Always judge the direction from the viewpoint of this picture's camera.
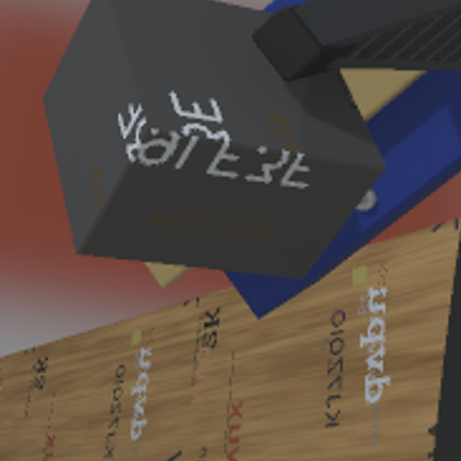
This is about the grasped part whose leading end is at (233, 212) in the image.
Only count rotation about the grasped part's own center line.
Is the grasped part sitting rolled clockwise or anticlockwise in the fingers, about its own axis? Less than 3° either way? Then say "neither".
Anticlockwise
